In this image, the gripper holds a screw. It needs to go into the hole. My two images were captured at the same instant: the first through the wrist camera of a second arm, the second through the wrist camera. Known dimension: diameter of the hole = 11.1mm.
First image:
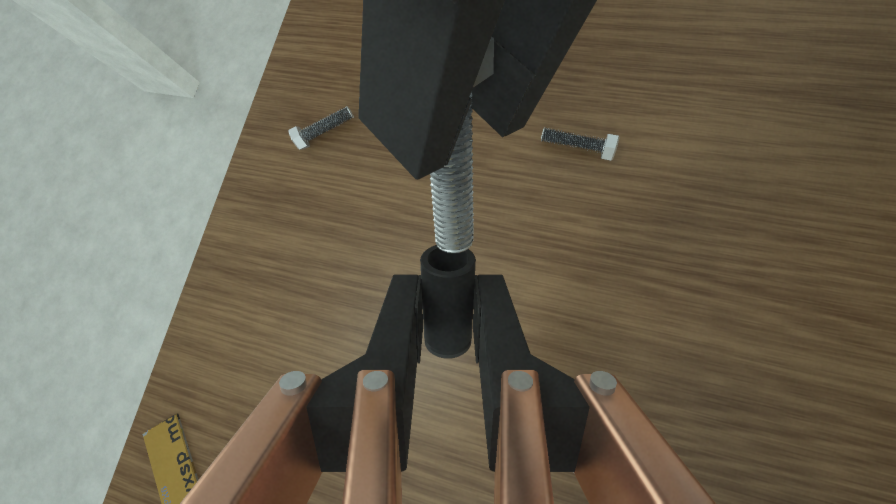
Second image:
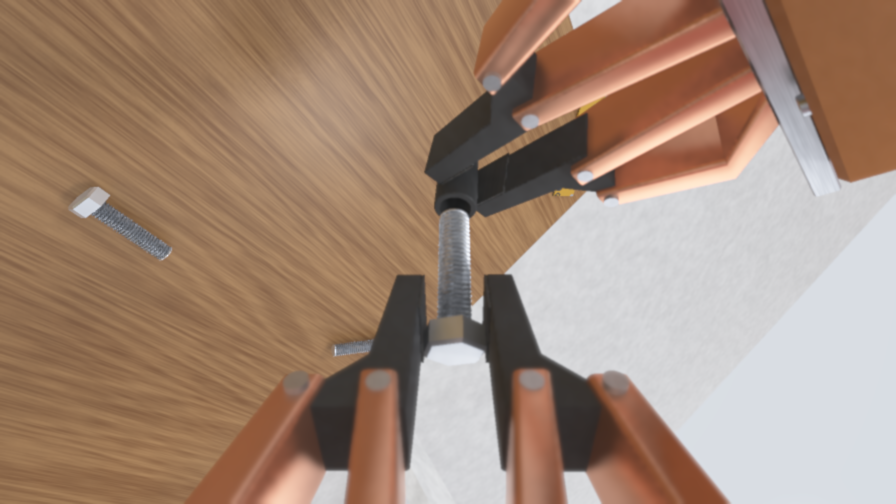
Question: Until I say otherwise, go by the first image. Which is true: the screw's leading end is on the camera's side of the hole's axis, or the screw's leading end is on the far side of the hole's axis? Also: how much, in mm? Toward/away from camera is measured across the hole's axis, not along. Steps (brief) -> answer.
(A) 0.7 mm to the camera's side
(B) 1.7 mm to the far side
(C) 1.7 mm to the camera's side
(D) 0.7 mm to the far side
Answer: The first image: tip at (454, 241), hole at (447, 258)
The second image: tip at (454, 218), hole at (455, 208)
Let g be the gap along the axis, d the offset away from the first image's camera, and s the offset to the right in the first image
s ≈ 1.7 mm
In the first image it looks 4.2 mm out along the axis: 0.79 g + 0.61 d - 0.01 s = 4.2
In the second image it looks -0.1 mm across the axis (right is positive): -0.67 d - 0.74 s = -0.1
Solving: g = 6.7 mm, d = -1.7 mm
Answer: C
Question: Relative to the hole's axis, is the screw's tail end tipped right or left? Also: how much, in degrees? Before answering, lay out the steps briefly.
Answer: Tip at (454, 241)
20 mm back along its center line: (451, 171)
If it were straight, that would be at (455, 170)
The difference has a component of 4.1 px left
At about 4.41 px/mm, that's 4.1 / 4.41 = 0.9 mm
Its tail end leans asin(0.9 / 20) = 3° that way, so its tip points right
Answer: 3° left
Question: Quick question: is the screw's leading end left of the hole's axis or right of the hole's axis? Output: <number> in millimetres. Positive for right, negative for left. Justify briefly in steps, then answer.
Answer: Tip at (454, 241), hole at (447, 258)
Gap along the axis ≈ 6.7 mm
Pushed straight in, it lands at (454, 262)
Its miss has a component of 6.4 px right
Scale that way ≈ 3.72 px/mm
Offset = 6.4 / 3.72 = 1.7 mm
Answer: 1.7
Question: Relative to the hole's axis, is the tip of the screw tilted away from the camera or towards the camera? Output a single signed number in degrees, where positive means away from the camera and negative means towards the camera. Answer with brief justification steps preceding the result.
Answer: Tip at (454, 241)
20 mm back along its center line: (451, 171)
If it were straight, that would be at (455, 170)
The difference has a component of 1.6 px towards the camera
At about 1.93 px/mm, that's 1.6 / 1.93 = 0.8 mm
Its tail end leans asin(0.8 / 20) = 2° that way, so its tip points away from the camera
Answer: 2
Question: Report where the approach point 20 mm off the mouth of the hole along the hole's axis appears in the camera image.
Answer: (447, 192)
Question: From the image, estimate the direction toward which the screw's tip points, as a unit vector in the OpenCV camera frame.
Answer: [0.05, 0.78, 0.63]
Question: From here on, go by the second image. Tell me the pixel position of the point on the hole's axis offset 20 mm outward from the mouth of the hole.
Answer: (451, 254)
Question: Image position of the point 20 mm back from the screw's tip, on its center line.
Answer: (454, 267)
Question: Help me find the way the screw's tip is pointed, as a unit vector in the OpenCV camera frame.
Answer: [0.00, -0.80, 0.60]
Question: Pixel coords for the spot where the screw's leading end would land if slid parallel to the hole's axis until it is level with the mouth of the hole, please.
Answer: (455, 203)
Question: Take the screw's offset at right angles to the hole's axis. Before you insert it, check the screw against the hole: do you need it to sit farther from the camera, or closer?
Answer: Farther
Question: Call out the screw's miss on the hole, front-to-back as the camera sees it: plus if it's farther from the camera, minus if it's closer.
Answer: -2.4 mm
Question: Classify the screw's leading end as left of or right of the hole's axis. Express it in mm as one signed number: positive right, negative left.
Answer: -0.1
